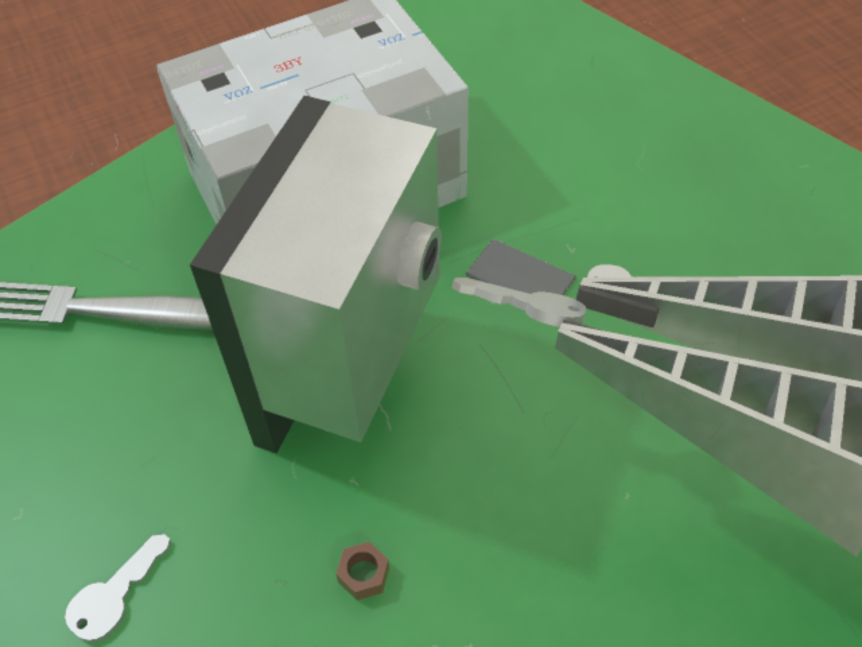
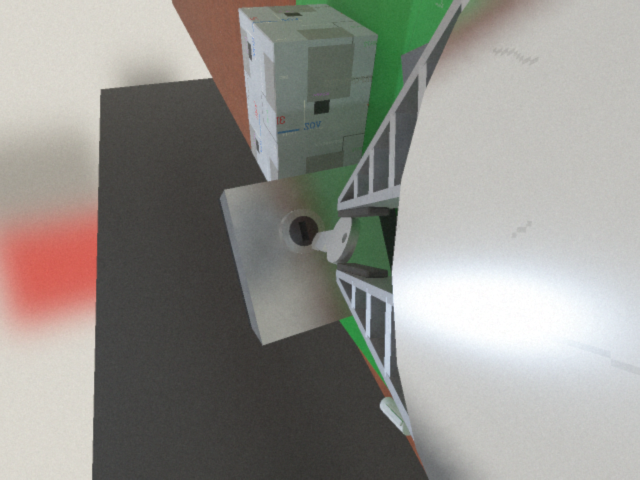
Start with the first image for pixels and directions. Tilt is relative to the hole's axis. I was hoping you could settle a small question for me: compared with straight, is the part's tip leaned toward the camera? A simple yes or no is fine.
Yes

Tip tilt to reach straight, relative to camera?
2° away from the camera.

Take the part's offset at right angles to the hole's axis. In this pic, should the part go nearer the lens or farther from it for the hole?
Farther

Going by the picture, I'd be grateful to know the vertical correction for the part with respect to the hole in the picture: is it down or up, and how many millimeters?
Up, 5 mm

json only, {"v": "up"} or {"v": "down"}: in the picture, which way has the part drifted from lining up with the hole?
{"v": "down"}
